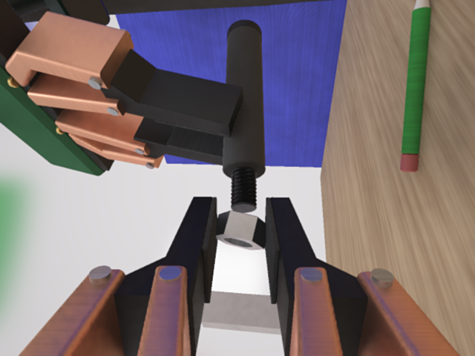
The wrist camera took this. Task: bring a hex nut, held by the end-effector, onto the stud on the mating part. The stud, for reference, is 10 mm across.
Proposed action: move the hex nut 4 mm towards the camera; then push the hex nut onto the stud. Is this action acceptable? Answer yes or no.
No. That move goes the wrong way. Tilt the hex nut's tail end 14 degrees right and 3 degrees towards the camera, pivoting on its leading end. Shift the hex nut 4 mm away from the camera. Then push it straight on.
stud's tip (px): (243, 208)
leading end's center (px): (244, 219)
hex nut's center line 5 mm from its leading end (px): (240, 233)
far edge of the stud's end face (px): (243, 213)
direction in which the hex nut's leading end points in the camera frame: [0.24, -0.89, 0.37]
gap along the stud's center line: 6 mm
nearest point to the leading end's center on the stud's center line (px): (243, 222)
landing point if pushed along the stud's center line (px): (244, 205)
